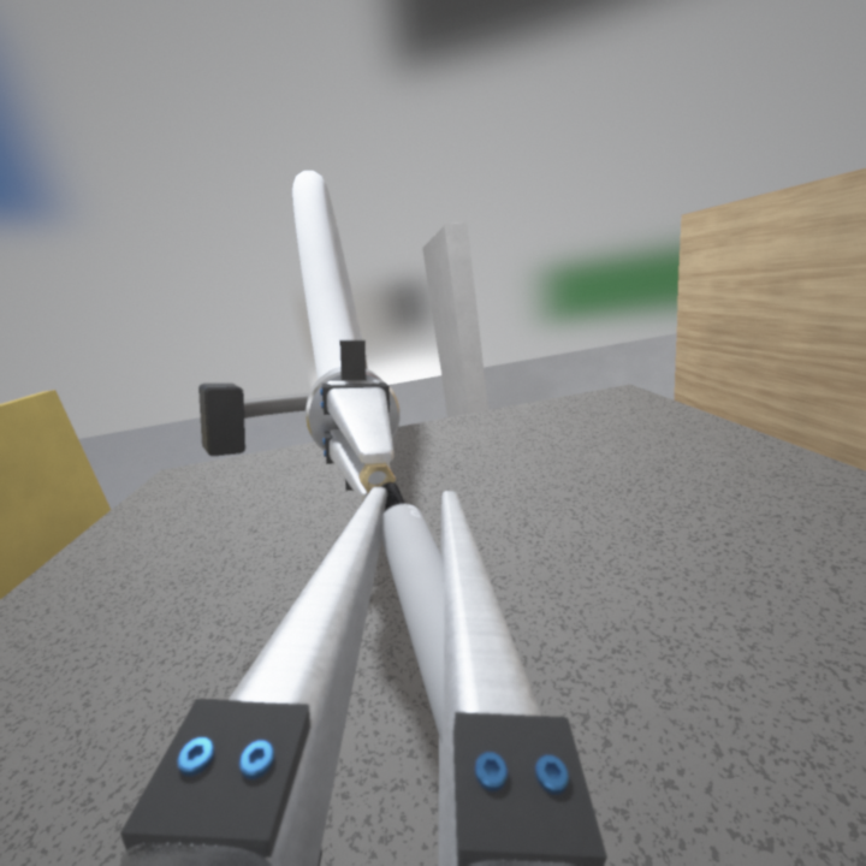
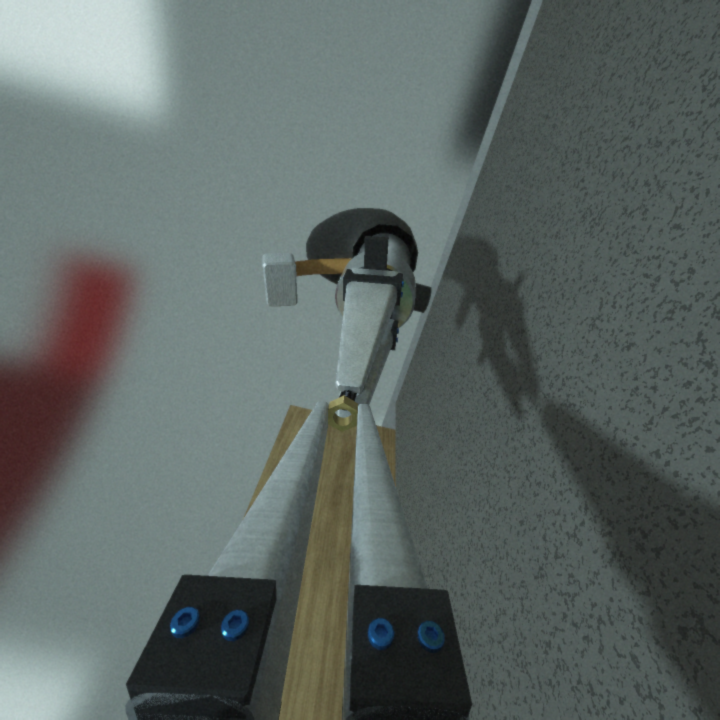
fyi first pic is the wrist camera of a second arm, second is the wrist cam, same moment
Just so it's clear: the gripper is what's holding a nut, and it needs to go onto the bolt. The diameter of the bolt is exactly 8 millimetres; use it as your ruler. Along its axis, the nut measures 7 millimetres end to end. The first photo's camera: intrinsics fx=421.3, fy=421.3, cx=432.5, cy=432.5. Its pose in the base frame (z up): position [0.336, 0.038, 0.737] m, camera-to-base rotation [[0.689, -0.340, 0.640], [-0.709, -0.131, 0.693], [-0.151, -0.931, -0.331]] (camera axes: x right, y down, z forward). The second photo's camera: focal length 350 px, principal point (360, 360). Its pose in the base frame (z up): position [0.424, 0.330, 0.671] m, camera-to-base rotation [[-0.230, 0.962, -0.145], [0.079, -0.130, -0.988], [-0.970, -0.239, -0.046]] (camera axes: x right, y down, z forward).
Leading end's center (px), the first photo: (378, 481)
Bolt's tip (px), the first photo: (388, 490)
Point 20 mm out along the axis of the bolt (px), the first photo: (379, 467)
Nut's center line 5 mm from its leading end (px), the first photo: (376, 476)
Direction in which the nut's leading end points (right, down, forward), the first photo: [0.26, 0.26, -0.93]
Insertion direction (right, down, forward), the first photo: [0.28, 0.37, -0.89]
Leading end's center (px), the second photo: (343, 409)
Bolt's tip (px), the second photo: (345, 403)
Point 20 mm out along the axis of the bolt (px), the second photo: (336, 425)
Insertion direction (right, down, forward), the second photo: [0.14, -0.35, 0.93]
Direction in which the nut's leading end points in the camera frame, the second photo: [0.02, -0.38, 0.92]
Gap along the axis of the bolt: 10 mm
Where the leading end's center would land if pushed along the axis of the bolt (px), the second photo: (347, 399)
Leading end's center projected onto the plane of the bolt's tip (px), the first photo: (382, 493)

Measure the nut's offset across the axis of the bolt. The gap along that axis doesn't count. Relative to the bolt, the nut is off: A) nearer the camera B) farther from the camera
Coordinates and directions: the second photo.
A

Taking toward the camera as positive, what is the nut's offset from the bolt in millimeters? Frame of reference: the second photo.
3 mm

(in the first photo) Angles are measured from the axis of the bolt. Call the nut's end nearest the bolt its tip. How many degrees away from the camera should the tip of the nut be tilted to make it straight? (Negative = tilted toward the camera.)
7°
